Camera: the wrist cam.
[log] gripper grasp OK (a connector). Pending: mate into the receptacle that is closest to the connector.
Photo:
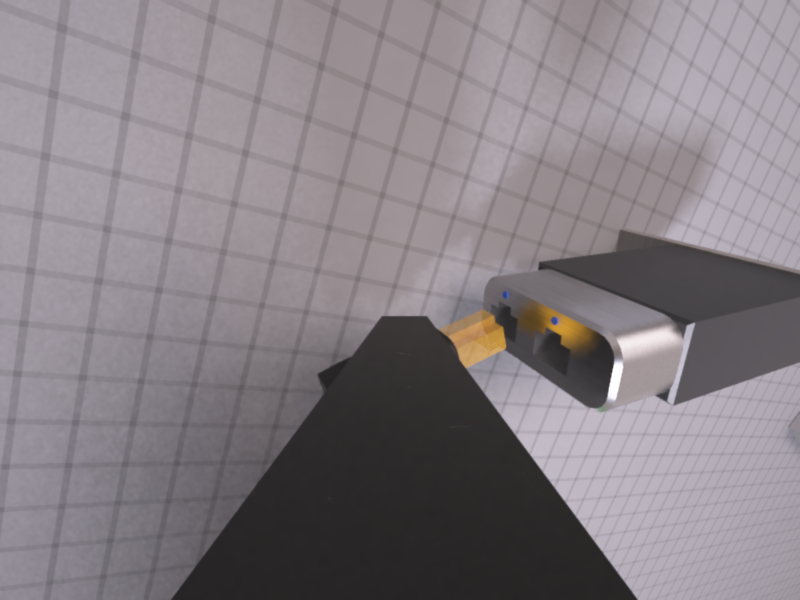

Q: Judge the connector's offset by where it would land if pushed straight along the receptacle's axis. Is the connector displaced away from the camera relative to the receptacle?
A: No
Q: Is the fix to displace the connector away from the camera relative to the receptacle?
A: Yes
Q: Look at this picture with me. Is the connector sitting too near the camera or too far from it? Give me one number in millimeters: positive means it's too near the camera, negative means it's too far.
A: +4.3 mm
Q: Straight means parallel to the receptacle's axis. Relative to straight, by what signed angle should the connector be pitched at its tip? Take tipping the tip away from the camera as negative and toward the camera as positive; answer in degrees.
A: -8°
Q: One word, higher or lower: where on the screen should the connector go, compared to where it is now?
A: higher
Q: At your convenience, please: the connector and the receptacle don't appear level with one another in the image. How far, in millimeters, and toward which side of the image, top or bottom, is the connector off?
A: Toward the bottom, 1.2 mm
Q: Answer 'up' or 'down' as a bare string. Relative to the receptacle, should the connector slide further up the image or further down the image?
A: up
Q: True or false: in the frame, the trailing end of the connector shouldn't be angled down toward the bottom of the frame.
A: True
